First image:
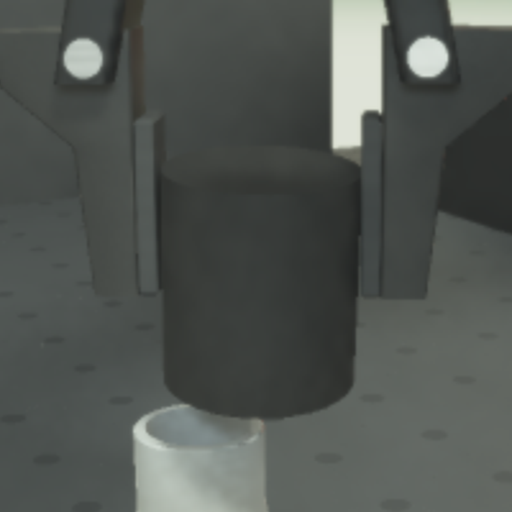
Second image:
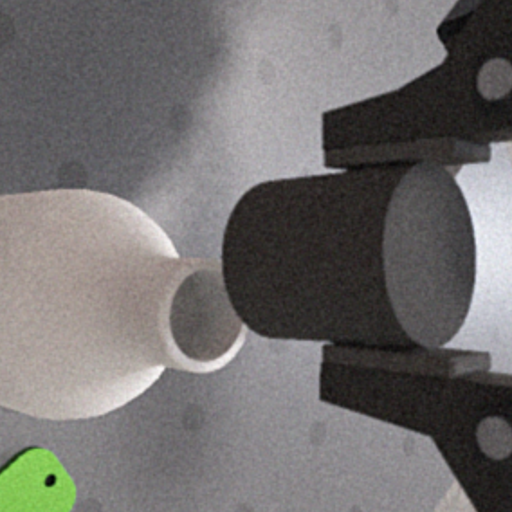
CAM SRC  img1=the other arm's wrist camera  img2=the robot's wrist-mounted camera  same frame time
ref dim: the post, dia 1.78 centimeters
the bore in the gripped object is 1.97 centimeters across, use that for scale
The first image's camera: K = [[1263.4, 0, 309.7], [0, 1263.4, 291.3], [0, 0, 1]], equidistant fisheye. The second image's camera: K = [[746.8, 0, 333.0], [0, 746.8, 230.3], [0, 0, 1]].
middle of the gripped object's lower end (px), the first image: (258, 378)
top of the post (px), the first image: (198, 425)
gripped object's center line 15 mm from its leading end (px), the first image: (260, 267)
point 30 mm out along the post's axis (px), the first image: (192, 207)
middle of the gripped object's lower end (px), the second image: (277, 259)
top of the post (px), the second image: (208, 315)
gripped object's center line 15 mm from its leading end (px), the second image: (356, 256)
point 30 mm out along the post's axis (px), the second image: (356, 328)
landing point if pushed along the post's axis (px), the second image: (238, 258)
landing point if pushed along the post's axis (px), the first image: (259, 443)
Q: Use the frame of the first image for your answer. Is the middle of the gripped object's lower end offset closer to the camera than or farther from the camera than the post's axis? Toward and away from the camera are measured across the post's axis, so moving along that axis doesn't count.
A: closer
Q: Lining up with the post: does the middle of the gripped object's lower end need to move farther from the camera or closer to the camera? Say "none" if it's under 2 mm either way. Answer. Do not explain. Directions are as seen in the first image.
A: farther
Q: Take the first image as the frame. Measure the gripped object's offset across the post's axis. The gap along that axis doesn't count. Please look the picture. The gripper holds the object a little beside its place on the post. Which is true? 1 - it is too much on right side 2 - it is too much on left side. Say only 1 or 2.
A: 1
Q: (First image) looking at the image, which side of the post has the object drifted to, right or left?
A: right
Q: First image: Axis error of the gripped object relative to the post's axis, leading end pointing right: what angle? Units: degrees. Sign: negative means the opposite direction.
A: -1
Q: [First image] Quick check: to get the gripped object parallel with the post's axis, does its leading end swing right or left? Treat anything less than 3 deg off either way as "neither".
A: neither
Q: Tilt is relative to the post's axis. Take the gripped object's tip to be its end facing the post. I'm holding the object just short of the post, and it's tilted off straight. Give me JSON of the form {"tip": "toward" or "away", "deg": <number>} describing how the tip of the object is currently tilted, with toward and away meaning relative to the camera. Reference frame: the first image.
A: {"tip": "away", "deg": 4}
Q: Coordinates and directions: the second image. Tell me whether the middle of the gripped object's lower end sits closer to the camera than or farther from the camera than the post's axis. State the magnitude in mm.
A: 5.5 mm farther
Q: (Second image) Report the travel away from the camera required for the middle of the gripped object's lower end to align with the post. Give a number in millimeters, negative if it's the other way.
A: -5.5
